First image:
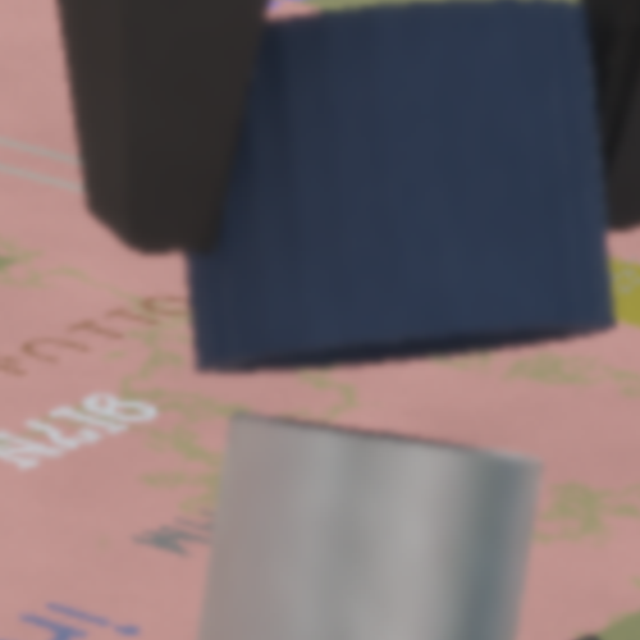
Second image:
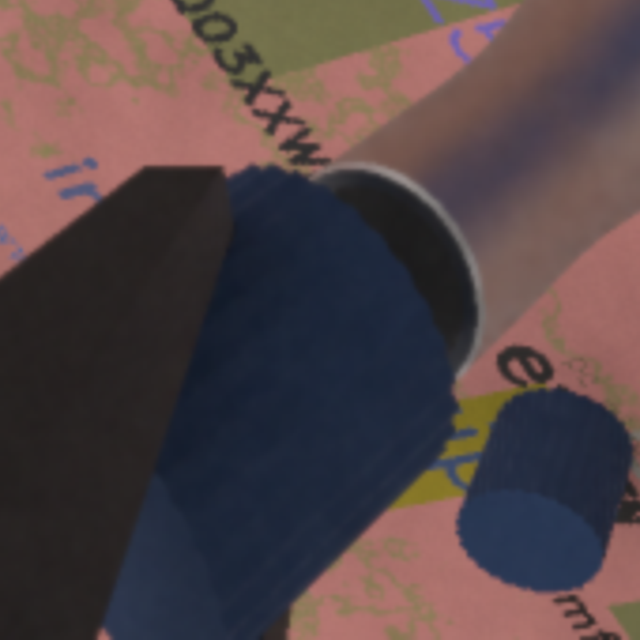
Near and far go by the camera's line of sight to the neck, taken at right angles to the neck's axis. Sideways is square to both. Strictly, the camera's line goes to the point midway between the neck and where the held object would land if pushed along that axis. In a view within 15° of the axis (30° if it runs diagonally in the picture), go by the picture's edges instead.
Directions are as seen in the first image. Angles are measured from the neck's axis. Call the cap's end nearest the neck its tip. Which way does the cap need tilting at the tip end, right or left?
Left
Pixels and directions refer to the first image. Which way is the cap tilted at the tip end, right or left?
Right
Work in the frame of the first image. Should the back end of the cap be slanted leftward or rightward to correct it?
It should be slanted rightward.
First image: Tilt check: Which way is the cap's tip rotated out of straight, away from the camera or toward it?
The tip is rotated 2° toward the camera.
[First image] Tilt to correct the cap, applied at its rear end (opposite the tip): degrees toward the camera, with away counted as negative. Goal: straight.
2°
